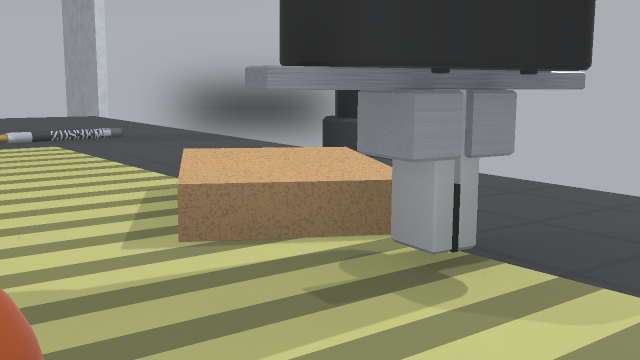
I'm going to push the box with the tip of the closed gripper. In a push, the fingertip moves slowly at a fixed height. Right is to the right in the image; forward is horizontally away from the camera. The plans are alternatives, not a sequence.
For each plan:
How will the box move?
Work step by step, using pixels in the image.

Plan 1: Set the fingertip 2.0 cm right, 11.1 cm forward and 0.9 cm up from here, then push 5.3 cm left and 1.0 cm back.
Center of mass: [280, 183]
Path: [436, 170] to [325, 172]
Looking along the push, its line passes 1.1 cm right of the center of mass.
Pushing on the right turns it counterclockwise.
Answer: It slides, and turns counterclockwise by about 15° (seen from above).

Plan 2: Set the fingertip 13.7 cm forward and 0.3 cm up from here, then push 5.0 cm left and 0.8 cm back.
Center of mass: [280, 183]
Path: [388, 176] to [290, 177]
Looking along the push, its line passes 4.1 cm right of the center of mass.
Pushing on the right turns it counterclockwise.
Answer: It slides, and turns counterclockwise by about 25° (seen from above).

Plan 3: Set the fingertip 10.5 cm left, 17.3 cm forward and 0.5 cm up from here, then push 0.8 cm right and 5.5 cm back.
Center of mass: [280, 183]
Path: [198, 161] to [194, 174]
Looking along the push, its line passes 3.9 cm right of the center of mass.
Pushing on the right turns it counterclockwise.
Answer: It slides, and turns counterclockwise by about 15° (seen from above).
